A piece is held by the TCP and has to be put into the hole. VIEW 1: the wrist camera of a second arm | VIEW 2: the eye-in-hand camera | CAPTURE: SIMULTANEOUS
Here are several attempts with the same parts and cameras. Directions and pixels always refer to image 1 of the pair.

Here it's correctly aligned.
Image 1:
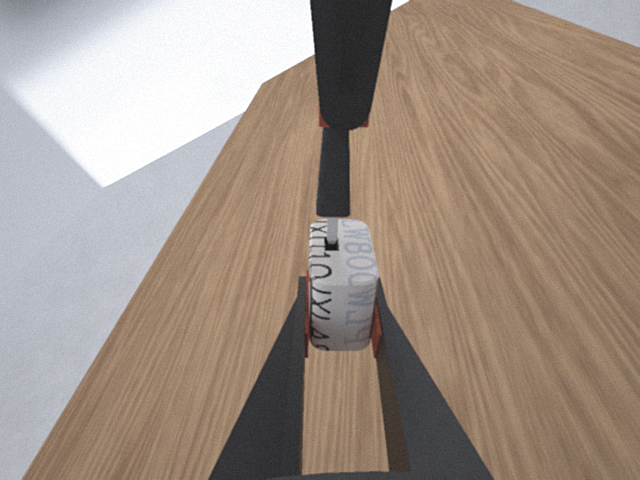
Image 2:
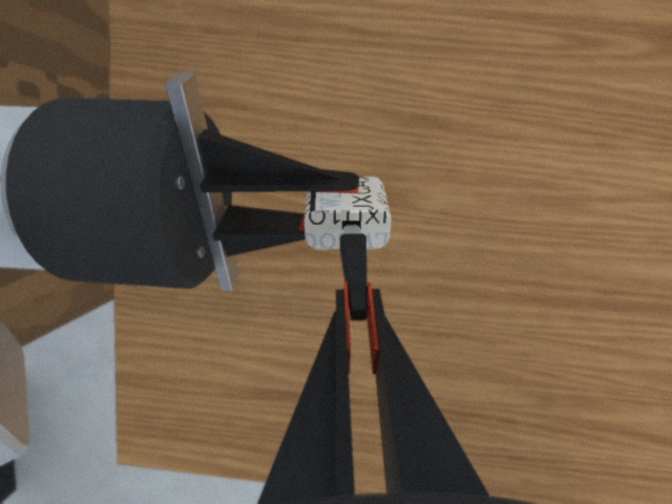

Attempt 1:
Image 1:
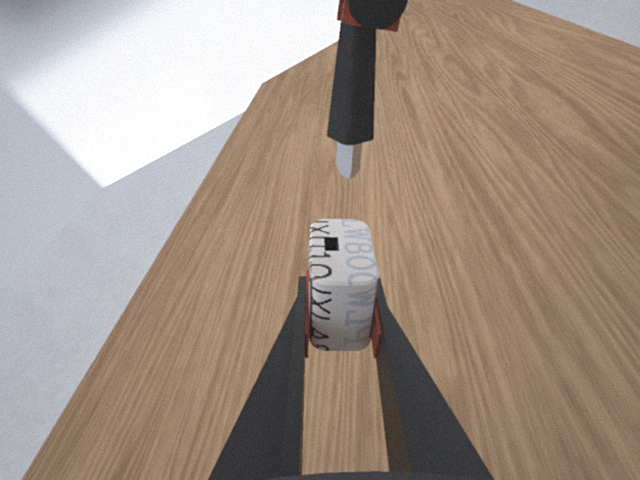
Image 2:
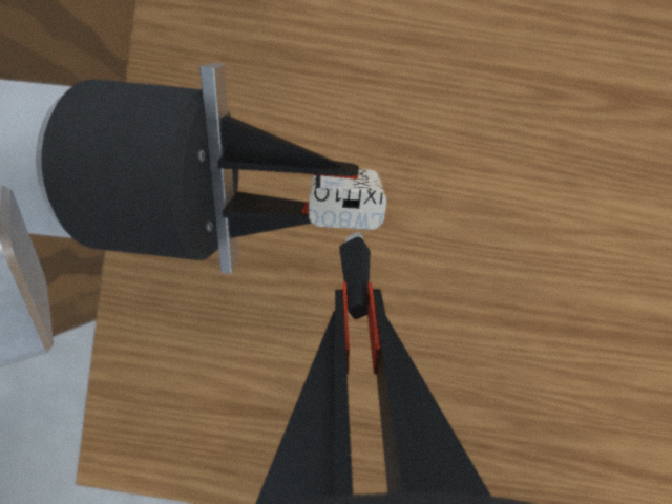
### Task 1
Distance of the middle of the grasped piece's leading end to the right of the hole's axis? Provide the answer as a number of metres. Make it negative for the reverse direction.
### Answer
0.003
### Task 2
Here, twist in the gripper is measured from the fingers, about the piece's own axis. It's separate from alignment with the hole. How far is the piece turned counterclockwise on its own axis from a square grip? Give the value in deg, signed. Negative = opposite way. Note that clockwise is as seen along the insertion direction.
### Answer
31
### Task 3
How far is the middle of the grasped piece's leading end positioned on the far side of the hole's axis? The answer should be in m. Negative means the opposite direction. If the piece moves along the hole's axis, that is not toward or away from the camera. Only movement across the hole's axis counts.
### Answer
0.000
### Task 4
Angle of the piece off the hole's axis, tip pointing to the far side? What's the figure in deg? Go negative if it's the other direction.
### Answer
2
